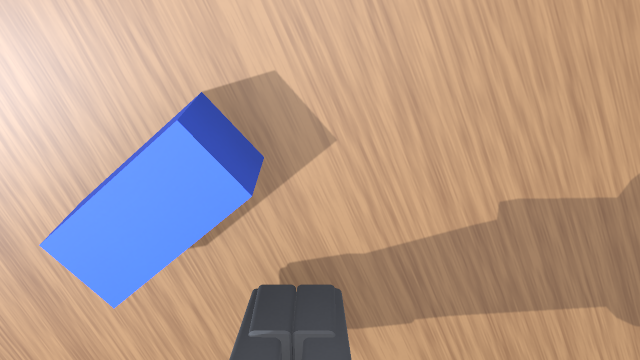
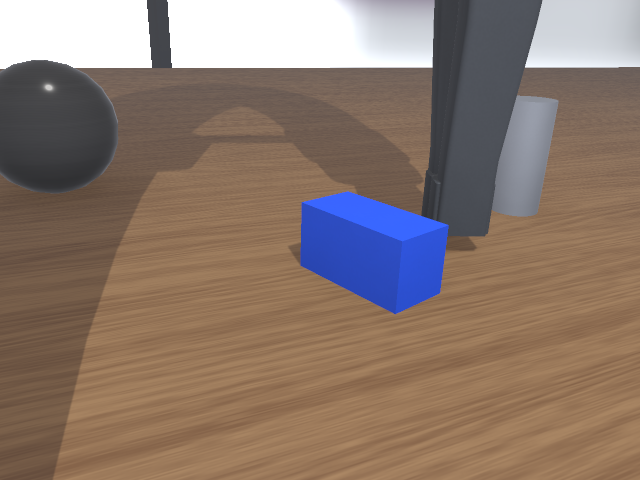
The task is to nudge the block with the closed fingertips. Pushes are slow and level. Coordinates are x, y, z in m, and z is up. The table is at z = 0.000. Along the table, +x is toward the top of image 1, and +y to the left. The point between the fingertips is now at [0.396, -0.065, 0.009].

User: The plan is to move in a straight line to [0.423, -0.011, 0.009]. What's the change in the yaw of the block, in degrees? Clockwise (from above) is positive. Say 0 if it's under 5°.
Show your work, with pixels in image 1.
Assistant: The push goes from [297, 318] to [87, 226].
In image 1, it goes mostly left.
The center of mass is at [158, 198]. Projected to the push's height, it's at [162, 192].
The push's line passes below the center of mass.
Pushing left, below the center of mass, turns it clockwise.
Answer: 51

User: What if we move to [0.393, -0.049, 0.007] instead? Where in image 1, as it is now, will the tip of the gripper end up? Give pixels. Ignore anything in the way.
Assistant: [242, 321]

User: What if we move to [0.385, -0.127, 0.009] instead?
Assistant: [521, 351]
